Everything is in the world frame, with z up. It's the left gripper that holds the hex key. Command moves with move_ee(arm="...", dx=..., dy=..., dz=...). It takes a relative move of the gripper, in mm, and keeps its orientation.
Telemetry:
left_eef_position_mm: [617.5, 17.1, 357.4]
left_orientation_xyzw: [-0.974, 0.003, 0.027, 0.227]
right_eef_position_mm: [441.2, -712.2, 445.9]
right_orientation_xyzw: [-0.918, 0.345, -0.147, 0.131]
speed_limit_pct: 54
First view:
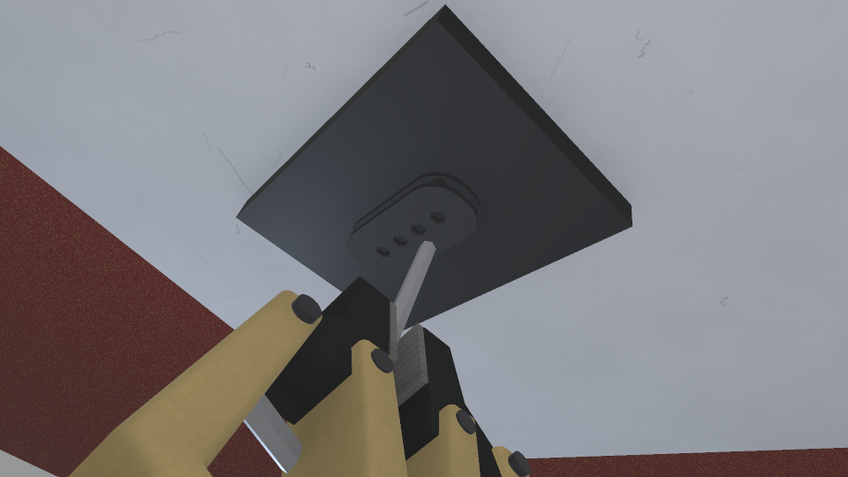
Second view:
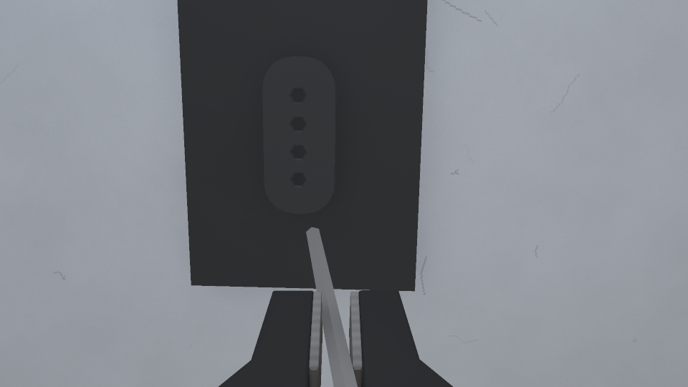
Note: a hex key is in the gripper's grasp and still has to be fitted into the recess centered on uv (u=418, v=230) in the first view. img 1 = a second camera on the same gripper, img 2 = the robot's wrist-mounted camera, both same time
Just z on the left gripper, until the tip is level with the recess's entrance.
move_ee(arm="left", dx=0.0, dy=0.0, dz=-27.8)
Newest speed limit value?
54%
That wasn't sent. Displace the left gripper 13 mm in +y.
move_ee(arm="left", dx=0.0, dy=13.0, dz=0.0)
